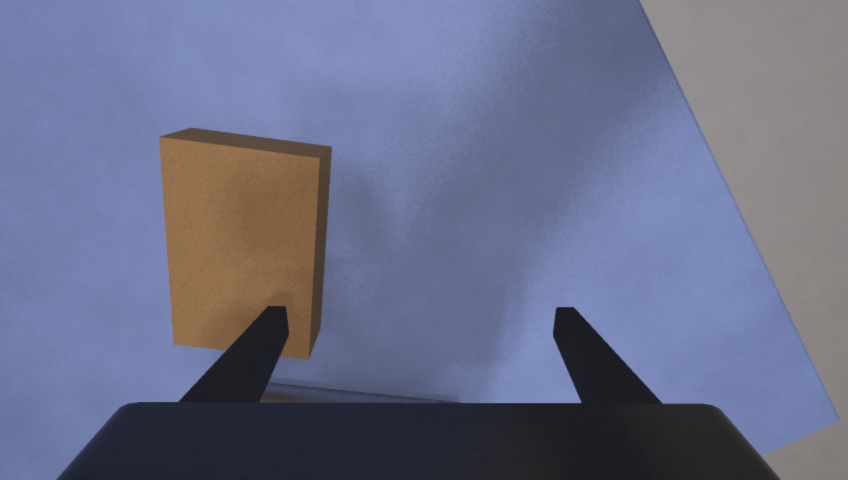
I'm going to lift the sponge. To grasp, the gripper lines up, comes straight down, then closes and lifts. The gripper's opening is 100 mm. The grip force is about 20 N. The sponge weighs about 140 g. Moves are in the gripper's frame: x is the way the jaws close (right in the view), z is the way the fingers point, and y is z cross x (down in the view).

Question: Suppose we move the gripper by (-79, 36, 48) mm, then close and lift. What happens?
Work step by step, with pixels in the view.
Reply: Open fingertips: (162, 331) and (363, 332)
Their height above the table: 18 mm
Way in: clear.
The fingers overlap it by 10 mm from their tips.
Width at the pads: 64 mm
Once gripped, the pads press on it head-on.
Weight: about 140 g
Center of mass: (251, 247), 45 mm horizontally from the middle of where it's gripped
The pads can hold that.
Answer: It's held firmly, and lifts cleanly.
